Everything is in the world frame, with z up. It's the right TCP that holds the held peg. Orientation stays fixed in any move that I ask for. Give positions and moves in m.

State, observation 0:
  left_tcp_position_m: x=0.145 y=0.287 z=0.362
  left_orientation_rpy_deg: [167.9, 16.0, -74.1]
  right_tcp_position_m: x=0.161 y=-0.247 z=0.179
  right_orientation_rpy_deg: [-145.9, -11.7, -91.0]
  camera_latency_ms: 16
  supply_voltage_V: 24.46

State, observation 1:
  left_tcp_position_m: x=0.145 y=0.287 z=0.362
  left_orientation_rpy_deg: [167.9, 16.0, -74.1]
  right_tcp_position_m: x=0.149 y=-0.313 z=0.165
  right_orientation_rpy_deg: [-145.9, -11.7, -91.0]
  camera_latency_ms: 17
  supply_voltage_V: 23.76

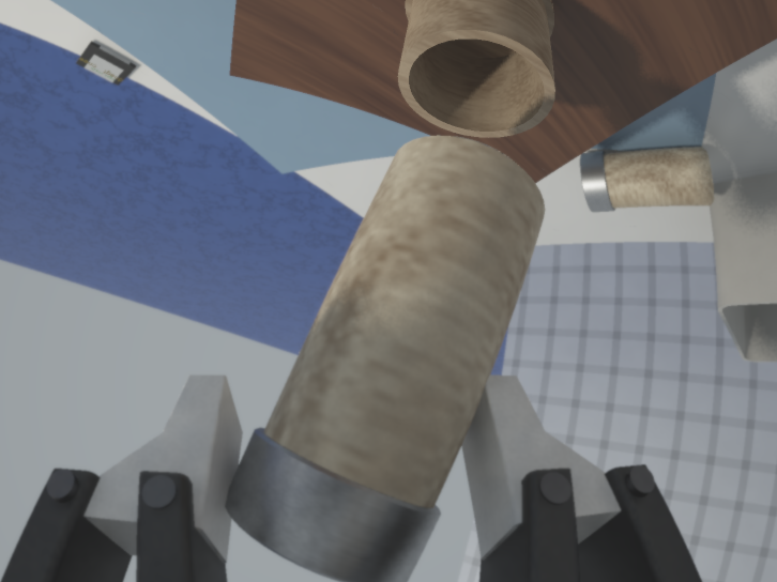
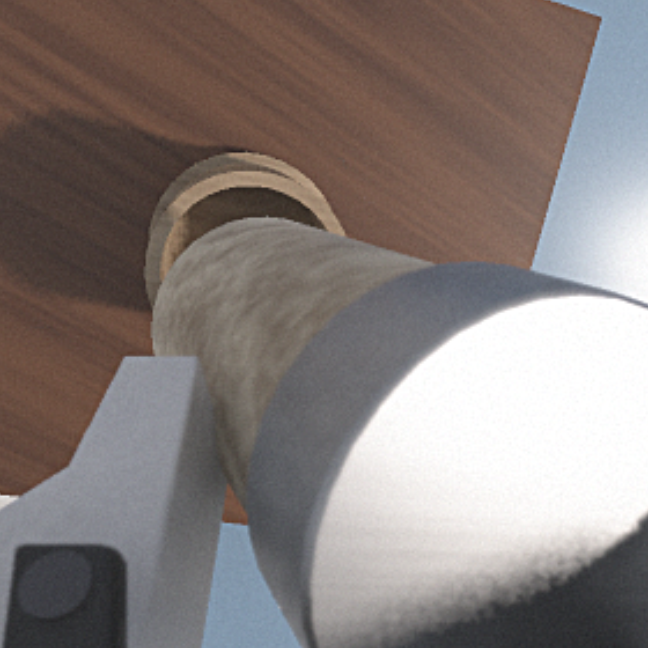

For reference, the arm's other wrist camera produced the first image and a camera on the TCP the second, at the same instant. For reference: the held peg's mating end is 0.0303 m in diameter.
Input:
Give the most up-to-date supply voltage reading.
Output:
23.76 V
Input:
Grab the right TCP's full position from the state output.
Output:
x=0.149 y=-0.313 z=0.165
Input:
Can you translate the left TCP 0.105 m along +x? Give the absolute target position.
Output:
x=0.250 y=0.287 z=0.362
